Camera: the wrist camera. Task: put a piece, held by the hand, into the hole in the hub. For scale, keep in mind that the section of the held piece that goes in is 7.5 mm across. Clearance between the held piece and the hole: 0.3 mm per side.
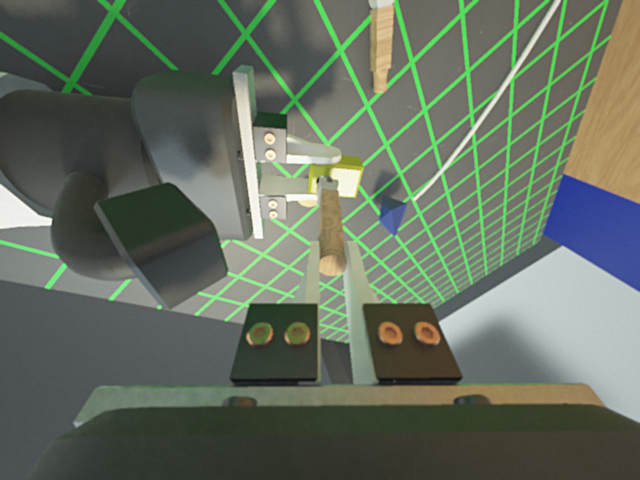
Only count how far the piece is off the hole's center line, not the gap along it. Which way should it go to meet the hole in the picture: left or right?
Left
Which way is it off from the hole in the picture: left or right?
Right
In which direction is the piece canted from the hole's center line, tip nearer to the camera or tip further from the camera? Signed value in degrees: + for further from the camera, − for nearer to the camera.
2
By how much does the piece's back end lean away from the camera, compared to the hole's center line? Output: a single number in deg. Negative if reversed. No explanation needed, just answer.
-2
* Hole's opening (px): (322, 182)
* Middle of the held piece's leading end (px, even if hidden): (326, 180)
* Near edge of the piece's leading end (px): (326, 175)
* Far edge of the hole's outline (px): (323, 188)
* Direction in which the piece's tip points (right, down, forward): [-0.01, -0.67, 0.74]
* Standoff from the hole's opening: 0 mm
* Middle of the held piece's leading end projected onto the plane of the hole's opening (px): (326, 180)
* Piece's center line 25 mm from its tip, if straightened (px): (328, 204)
